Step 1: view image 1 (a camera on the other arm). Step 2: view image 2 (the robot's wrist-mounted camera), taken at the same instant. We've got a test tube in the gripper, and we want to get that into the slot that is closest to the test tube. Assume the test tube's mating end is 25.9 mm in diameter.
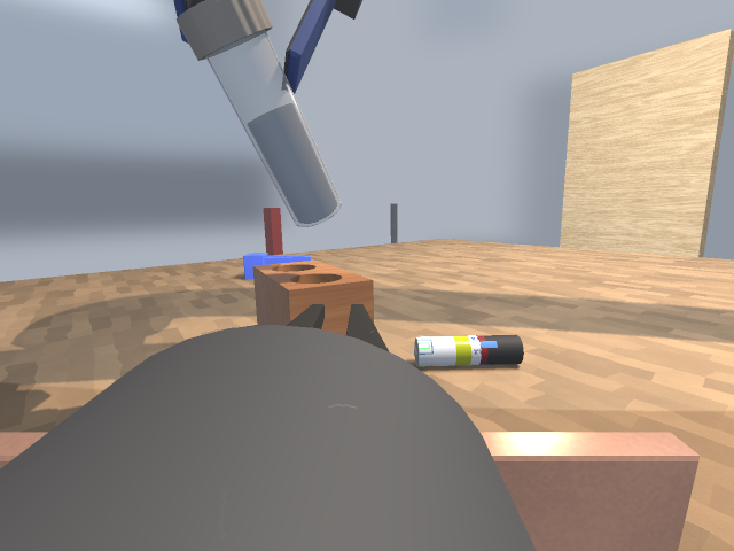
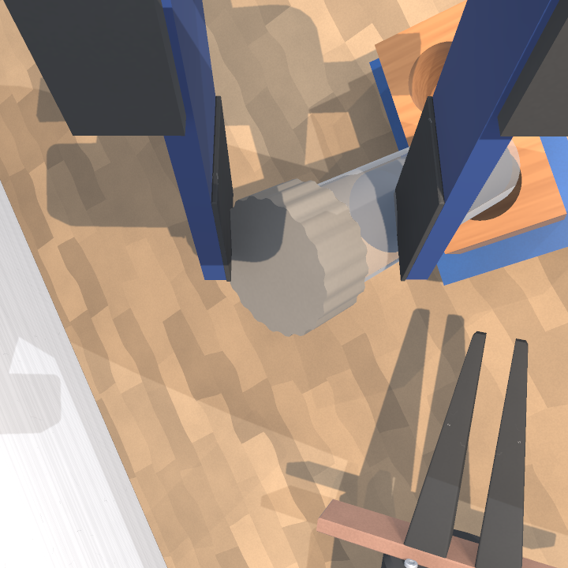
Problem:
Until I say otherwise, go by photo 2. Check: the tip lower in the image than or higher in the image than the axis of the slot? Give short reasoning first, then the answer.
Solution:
Tip at (481, 163), slot at (481, 182)
Gap along the axis ≈ 32.5 mm
Pushed straight in, it lands at (490, 175)
Its miss has a component of 6.9 px up in the image
Scale that way ≈ 2.82 px/mm
Offset = 6.9 / 2.82 = 2.4 mm
Final answer: Higher
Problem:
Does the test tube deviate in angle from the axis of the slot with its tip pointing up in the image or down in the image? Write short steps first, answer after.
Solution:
Tip at (481, 163)
50 mm back along its center line: (385, 211)
If it were straight, that would be at (459, 135)
The difference has a component of 68.4 px down in the image
At about 4.09 px/mm, that's 68.4 / 4.09 = 16.7 mm
Its top leans asin(16.7 / 50) = 20° that way, so its tip points up in the image
Final answer: Up
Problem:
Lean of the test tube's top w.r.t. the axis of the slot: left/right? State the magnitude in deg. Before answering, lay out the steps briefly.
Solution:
Tip at (481, 163)
50 mm back along its center line: (385, 211)
If it were straight, that would be at (459, 135)
The difference has a component of 78.5 px left
At about 4.09 px/mm, that's 78.5 / 4.09 = 19.2 mm
Its top leans asin(19.2 / 50) = 23° that way, so its tip points right
Final answer: Left, 23°
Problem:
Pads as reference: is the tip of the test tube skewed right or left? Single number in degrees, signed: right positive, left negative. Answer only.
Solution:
+44
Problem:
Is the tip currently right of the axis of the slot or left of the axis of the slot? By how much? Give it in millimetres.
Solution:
Right, 3.1 mm
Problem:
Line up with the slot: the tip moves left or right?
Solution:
Left
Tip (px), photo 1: (319, 214)
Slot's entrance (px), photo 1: (315, 278)
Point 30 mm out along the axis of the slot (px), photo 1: (313, 219)
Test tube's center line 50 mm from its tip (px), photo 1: (271, 116)
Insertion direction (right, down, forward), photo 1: [0.02, 0.98, 0.18]
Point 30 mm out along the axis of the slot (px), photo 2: (471, 172)
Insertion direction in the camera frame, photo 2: [0.39, -0.05, 0.92]
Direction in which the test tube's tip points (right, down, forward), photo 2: [0.69, -0.37, 0.62]
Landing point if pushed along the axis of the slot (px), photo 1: (321, 277)
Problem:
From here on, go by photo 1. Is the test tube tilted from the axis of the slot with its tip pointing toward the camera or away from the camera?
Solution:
Away
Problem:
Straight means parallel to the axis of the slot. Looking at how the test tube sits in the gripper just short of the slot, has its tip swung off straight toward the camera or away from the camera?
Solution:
Its tip has swung 22° away from the camera.
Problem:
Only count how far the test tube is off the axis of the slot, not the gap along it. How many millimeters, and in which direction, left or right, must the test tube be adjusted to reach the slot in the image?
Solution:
3.1 mm, left
